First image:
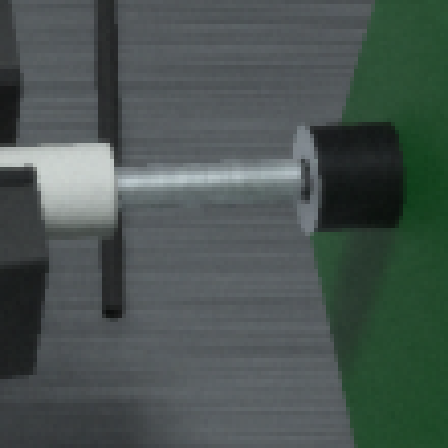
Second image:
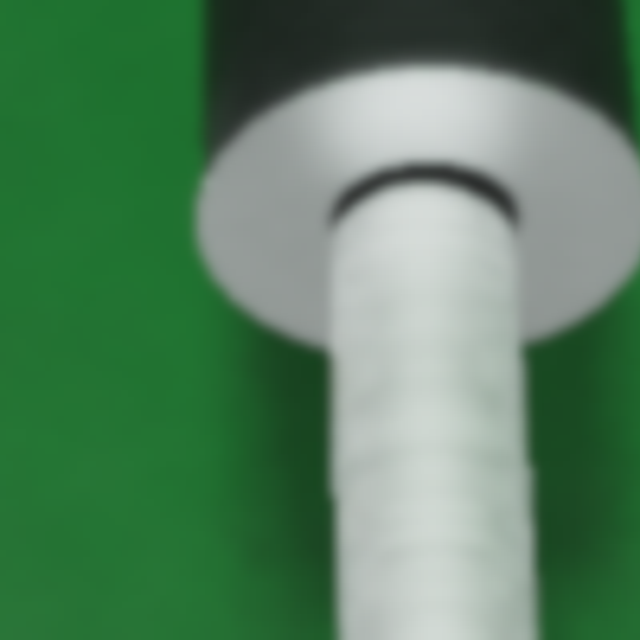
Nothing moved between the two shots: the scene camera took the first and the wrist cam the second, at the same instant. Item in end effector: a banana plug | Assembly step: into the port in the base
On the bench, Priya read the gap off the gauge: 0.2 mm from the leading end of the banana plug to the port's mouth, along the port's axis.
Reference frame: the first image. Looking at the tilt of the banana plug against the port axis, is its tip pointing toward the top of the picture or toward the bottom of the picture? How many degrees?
0.5° down
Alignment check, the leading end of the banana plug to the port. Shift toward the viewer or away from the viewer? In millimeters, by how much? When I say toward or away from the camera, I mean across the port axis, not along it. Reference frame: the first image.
0.0 mm
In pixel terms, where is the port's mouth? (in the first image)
(305, 179)
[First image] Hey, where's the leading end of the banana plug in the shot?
(304, 179)
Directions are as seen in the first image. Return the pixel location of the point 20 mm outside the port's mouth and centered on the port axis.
(89, 193)
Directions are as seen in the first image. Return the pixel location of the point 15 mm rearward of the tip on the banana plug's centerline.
(141, 188)
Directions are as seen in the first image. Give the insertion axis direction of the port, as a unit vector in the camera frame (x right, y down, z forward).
[1.00, -0.06, 0.04]
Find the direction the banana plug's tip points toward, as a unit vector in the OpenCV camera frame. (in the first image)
[1.00, -0.05, 0.03]
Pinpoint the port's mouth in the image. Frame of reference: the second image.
(424, 218)
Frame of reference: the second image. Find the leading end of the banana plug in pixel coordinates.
(421, 223)
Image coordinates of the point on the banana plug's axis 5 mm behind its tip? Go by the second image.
(429, 420)
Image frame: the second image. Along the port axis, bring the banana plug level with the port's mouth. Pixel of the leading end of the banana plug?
(421, 217)
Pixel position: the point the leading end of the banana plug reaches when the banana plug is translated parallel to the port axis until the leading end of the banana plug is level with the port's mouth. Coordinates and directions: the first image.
(305, 179)
